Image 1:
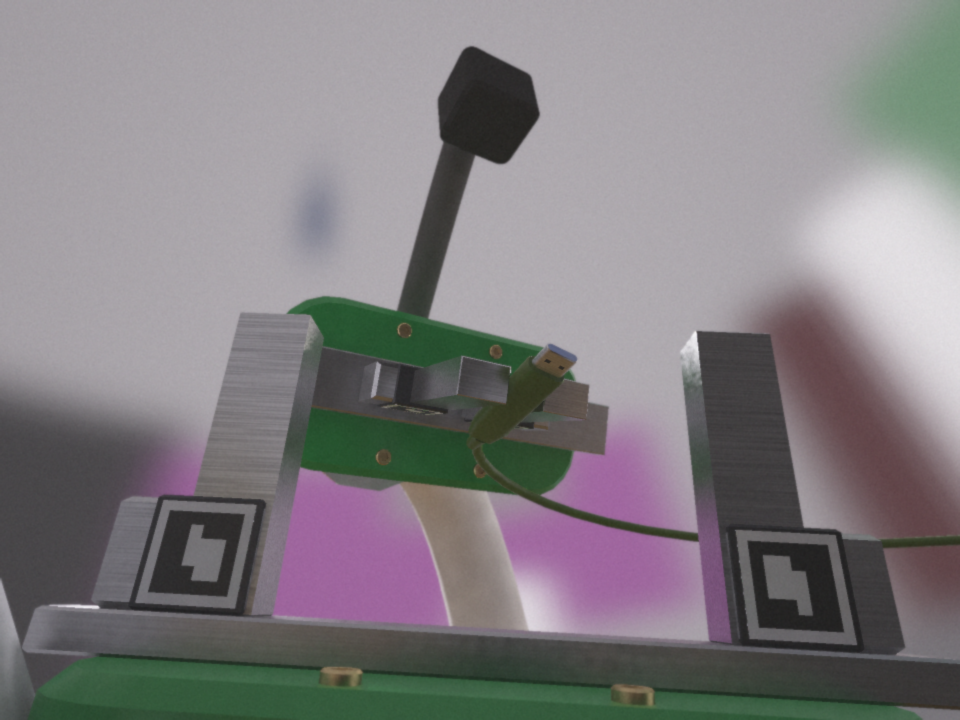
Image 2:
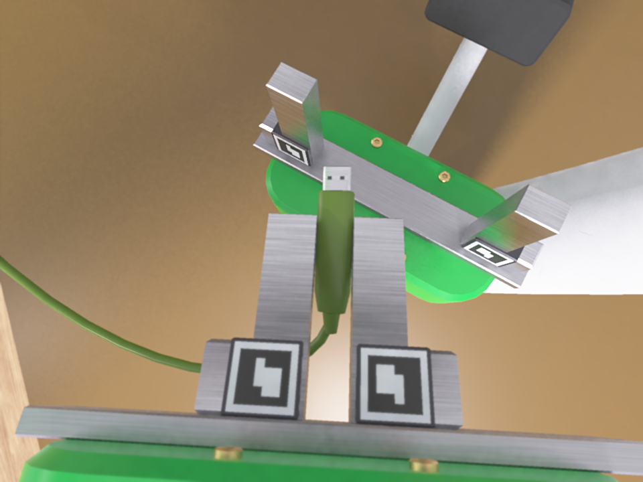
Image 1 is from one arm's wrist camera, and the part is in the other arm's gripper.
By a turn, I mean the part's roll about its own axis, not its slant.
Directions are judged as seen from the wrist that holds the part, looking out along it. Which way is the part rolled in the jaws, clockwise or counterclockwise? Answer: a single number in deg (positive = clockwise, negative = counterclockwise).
-15
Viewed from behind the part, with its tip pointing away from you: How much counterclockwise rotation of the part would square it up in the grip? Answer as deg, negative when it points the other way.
-15
